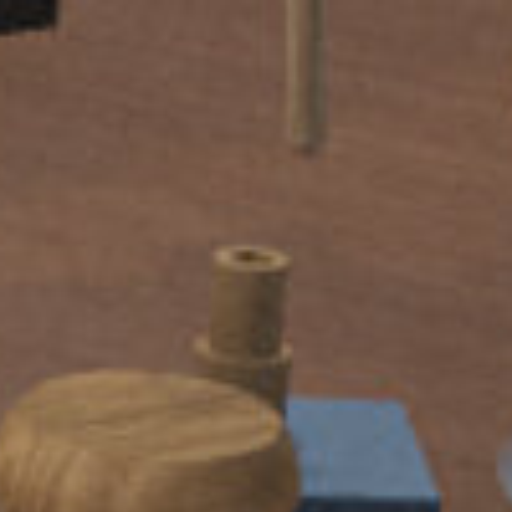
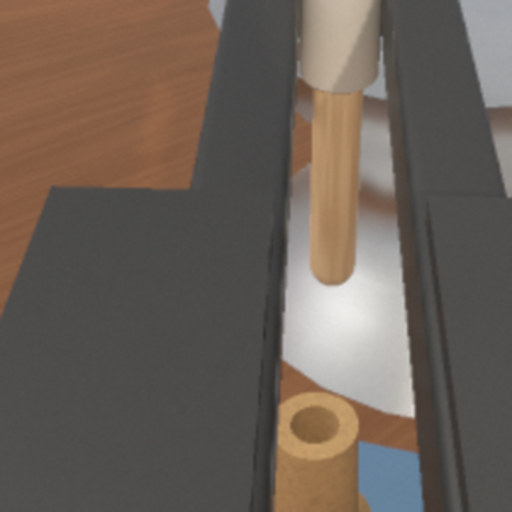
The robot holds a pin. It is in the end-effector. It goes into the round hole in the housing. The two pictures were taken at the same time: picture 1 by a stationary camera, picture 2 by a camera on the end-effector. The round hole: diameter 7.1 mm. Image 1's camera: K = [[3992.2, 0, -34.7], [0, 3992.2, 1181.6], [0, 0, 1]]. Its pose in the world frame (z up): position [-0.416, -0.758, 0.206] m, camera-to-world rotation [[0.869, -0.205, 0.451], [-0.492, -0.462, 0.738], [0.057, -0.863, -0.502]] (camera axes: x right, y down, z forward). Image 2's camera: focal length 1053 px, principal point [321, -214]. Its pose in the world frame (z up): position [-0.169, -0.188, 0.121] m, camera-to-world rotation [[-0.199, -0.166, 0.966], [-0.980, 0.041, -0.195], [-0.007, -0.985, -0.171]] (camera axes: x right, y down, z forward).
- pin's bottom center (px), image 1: [307, 155]
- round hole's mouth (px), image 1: [252, 257]
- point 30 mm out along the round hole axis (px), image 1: [269, 80]
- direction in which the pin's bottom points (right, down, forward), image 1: [0.05, 0.83, 0.56]
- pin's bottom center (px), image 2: [331, 279]
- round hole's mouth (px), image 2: [314, 424]
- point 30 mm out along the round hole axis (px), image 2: [313, 233]
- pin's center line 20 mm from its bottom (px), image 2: [335, 164]
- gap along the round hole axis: 18.0 mm
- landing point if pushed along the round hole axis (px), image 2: [332, 388]
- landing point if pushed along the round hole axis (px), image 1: [296, 261]
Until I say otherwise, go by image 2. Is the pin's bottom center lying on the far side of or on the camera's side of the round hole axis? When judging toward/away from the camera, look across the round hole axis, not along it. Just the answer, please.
far side
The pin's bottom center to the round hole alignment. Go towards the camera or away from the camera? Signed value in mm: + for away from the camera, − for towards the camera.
-7.1
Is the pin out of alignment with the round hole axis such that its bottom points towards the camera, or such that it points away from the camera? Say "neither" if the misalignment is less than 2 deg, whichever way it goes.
away
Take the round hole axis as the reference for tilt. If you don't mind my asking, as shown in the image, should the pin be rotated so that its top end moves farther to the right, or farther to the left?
Its top end should move 2° farther to the left.
